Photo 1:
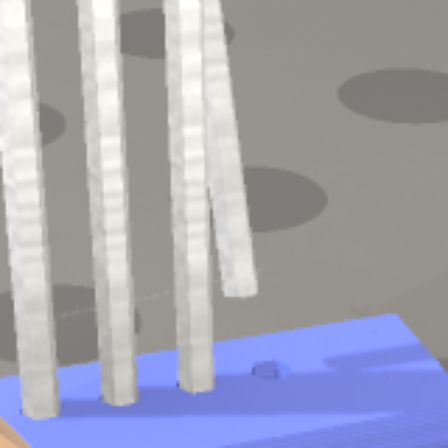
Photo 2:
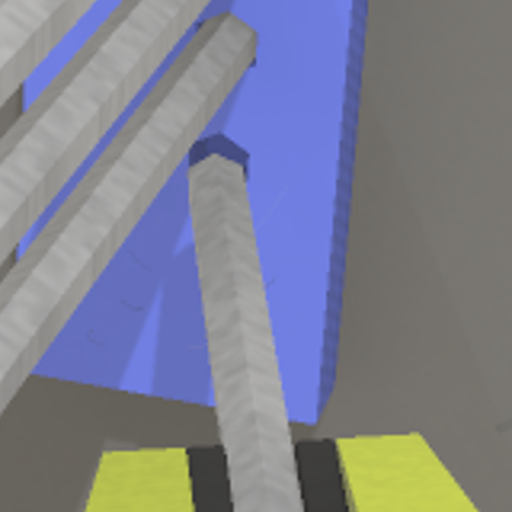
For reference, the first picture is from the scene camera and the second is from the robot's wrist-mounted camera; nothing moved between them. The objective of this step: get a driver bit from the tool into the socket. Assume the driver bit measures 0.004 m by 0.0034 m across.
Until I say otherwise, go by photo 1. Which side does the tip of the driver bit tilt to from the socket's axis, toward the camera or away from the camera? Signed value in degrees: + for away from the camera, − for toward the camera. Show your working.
If it were straight, the driver bit would be seen about 63° from end-on
It's seen about 80° from end-on
Its rear end leans 80 - 63 = 17° away from the camera, so its tip points toward the camera
Answer: -17
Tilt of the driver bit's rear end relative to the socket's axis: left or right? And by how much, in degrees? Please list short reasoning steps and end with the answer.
Tip at (241, 295)
20 mm back along its center line: (215, 102)
If it were straight, that would be at (238, 115)
The difference has a component of 22.8 px left
At about 9.89 px/mm, that's 22.8 / 9.89 = 2.3 mm
Its rear end leans asin(2.3 / 20) = 7° that way, so its tip points right
Answer: 7° left
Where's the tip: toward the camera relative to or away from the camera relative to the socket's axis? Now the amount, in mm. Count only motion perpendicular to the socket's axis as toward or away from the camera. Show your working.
Photo 1: tip at (241, 295), socket at (271, 370)
Photo 2: tip at (215, 180), socket at (218, 164)
Let g be the gap along the axis, d the offset away from photo 1's camera, and s the offset to the right in photo 1
s ≈ -3.0 mm
In photo 1 it looks 7.8 mm out along the axis: 0.88 g + 0.48 d = 7.8
In photo 2 it looks 0.4 mm across the axis (right is positive): 0.99 d + 0.15 s = 0.4
Solving: g = 8.4 mm, d = 0.9 mm
Answer: 0.9 mm away
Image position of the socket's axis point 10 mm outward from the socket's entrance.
(270, 285)
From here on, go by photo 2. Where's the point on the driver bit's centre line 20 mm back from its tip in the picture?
(236, 318)
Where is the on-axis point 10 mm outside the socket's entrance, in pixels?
(178, 223)
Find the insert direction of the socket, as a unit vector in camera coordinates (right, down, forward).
[0.31, -0.38, 0.88]
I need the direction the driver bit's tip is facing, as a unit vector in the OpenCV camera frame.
[0.00, -0.39, 0.92]
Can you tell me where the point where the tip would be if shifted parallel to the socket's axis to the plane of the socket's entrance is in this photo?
(247, 132)
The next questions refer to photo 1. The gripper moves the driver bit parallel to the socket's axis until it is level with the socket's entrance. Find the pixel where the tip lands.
(242, 366)
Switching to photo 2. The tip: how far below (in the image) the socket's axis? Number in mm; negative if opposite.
-2.5
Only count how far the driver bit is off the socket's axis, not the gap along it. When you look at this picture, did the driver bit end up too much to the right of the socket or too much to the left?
right
